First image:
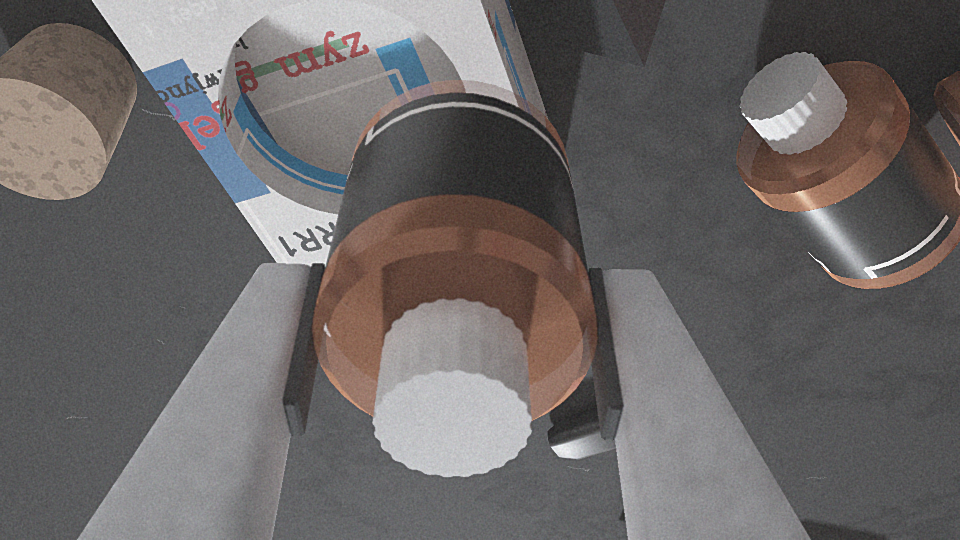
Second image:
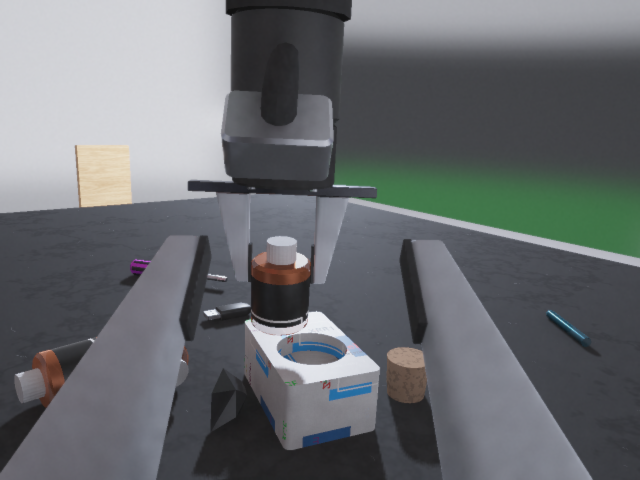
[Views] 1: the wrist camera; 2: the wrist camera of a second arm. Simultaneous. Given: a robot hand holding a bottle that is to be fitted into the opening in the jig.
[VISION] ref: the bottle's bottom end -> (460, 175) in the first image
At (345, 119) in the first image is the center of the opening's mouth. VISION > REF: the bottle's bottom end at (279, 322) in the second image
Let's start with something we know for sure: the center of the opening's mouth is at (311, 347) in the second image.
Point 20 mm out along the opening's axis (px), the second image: (313, 319)
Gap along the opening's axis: 17.1 mm
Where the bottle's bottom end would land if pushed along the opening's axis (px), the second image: (278, 347)
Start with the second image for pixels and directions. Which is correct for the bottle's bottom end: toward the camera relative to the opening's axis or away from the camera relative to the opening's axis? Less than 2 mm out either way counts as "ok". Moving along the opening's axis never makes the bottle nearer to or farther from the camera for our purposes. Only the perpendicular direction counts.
ok
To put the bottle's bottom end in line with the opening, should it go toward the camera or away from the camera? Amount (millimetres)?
0.6 mm away
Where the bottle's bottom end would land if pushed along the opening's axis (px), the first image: (461, 120)
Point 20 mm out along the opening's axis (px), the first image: (331, 184)
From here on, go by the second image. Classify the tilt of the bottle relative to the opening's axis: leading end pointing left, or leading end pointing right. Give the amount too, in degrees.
0°
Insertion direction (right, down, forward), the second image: [-0.04, 0.97, 0.24]
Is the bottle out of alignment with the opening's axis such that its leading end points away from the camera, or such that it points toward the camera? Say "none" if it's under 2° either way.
Away
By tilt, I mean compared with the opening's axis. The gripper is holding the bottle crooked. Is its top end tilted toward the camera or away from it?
toward
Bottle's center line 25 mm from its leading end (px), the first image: (457, 264)
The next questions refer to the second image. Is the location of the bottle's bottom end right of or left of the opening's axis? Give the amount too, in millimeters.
21.4 mm left
